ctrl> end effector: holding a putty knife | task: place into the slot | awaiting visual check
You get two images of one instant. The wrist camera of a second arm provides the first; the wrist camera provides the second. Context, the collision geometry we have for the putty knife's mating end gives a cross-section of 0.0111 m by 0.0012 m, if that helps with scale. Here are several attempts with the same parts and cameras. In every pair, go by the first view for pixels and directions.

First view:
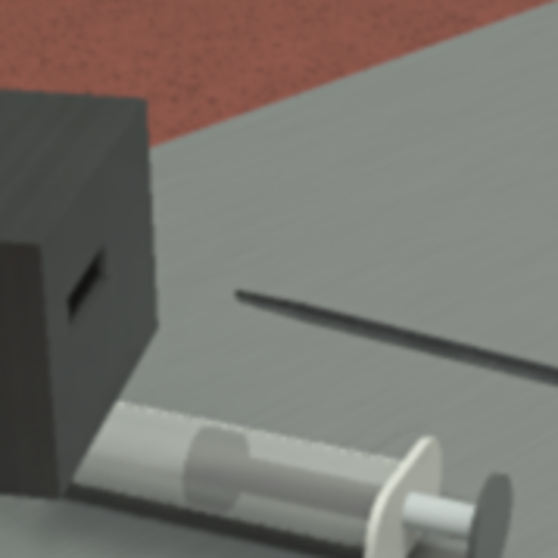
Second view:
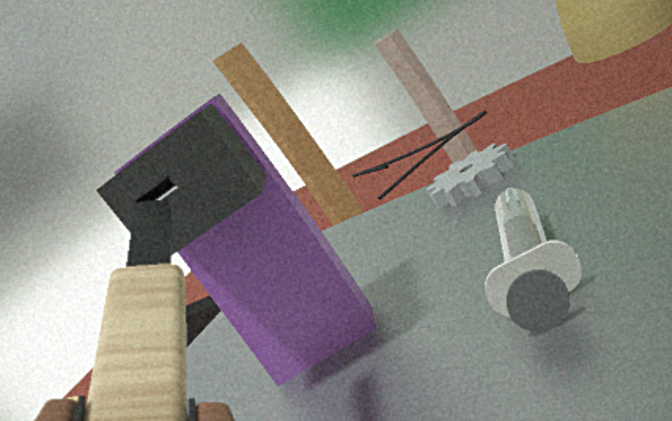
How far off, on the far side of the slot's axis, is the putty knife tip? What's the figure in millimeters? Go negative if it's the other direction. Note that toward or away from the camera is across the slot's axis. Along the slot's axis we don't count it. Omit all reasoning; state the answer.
+3.0

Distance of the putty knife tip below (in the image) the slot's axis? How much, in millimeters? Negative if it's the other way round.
-0.7

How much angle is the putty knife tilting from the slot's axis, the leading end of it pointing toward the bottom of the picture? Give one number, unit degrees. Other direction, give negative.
-10

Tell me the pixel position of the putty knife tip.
(237, 295)

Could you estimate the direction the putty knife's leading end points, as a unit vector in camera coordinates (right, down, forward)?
[-0.97, -0.25, 0.03]

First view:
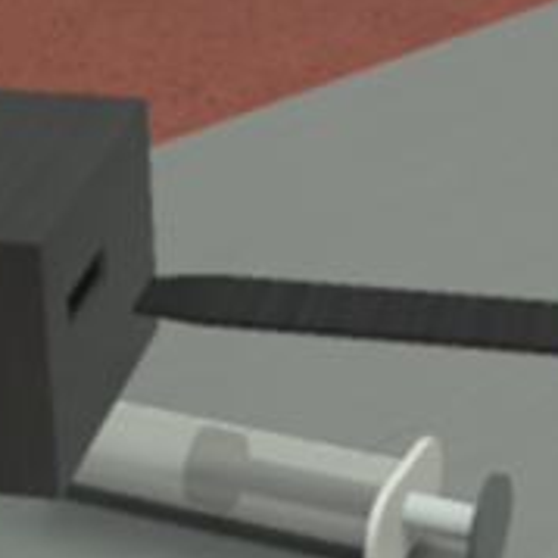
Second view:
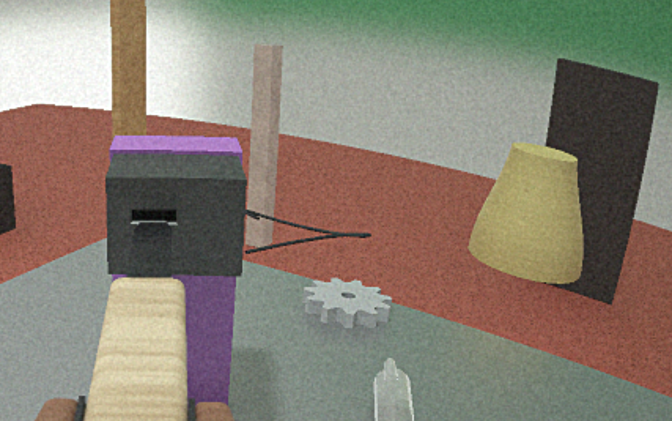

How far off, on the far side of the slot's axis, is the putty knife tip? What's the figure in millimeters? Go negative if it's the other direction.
0.0

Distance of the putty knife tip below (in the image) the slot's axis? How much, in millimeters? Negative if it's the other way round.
0.0

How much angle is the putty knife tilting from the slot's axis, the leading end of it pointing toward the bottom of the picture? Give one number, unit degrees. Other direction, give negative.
0

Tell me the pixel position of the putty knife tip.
(142, 294)

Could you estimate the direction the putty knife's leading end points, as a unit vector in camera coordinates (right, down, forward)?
[-0.98, -0.08, 0.17]
